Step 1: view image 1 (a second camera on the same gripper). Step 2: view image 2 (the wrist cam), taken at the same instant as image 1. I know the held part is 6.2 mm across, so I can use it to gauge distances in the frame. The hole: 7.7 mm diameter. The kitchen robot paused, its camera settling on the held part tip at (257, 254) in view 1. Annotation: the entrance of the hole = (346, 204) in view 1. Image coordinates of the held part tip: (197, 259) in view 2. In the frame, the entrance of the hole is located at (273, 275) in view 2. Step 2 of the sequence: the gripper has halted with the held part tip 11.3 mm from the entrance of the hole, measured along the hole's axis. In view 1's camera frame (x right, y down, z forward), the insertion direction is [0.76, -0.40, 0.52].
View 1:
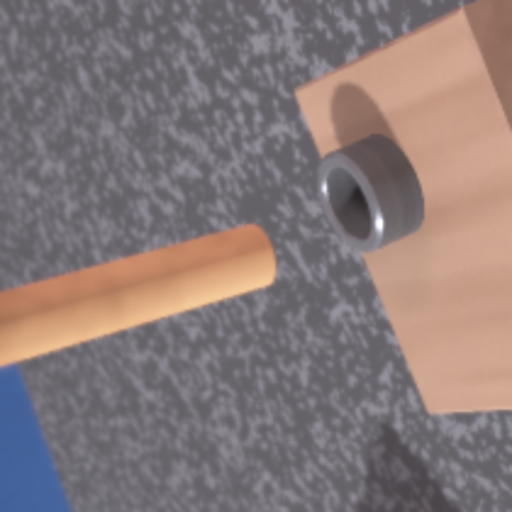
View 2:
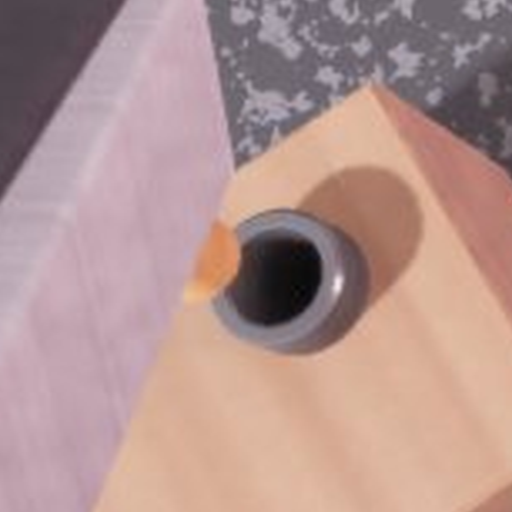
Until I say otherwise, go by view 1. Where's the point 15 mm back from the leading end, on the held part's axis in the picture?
(117, 295)

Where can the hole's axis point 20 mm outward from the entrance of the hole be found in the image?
(174, 279)

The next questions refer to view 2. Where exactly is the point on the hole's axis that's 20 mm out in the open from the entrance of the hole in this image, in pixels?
(150, 223)

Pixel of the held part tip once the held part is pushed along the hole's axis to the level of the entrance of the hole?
(264, 286)

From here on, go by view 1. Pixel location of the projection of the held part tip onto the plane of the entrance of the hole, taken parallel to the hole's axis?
(352, 213)

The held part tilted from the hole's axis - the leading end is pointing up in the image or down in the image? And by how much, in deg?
7° down

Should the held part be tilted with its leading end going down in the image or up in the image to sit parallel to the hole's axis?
Up

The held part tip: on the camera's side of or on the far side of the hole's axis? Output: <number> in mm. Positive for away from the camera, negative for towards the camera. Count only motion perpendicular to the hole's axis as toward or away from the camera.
-0.2

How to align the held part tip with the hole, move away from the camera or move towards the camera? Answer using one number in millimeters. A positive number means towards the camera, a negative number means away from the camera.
-0.2

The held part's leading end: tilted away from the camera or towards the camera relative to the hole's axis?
Away

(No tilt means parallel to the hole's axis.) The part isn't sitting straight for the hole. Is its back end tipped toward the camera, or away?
Toward
